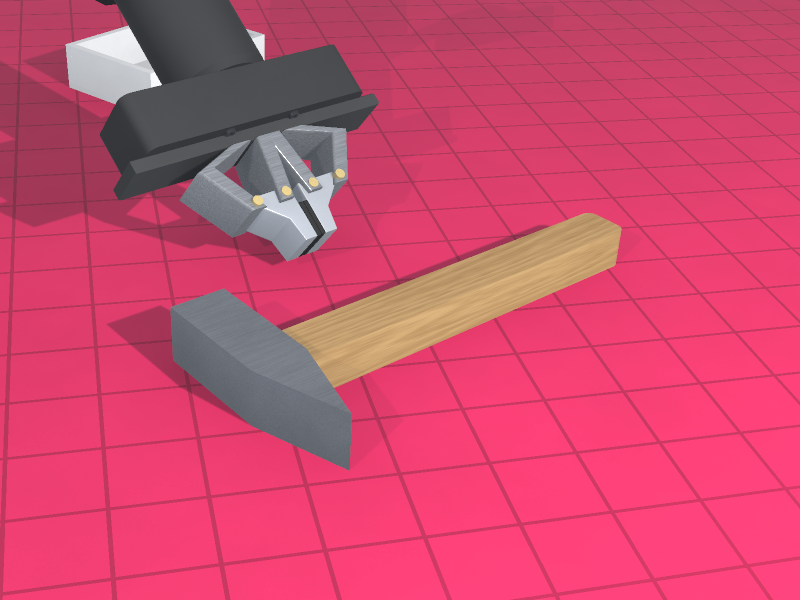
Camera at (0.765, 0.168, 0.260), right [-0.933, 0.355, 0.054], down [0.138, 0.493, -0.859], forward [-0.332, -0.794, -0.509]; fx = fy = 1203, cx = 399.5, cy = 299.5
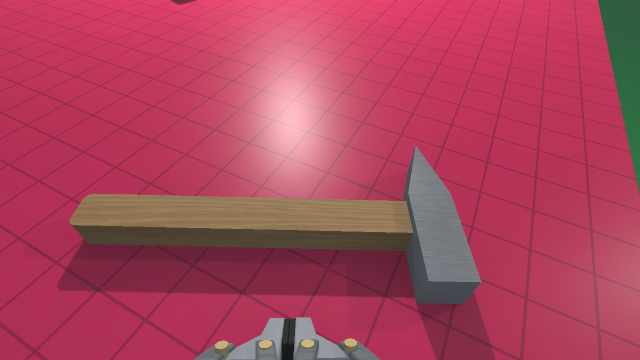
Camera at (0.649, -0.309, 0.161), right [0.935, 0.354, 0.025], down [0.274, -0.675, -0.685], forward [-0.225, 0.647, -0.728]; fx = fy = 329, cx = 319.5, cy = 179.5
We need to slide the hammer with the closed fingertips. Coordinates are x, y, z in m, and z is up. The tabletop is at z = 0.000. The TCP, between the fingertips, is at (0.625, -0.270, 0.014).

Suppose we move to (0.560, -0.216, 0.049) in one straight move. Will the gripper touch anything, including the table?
No
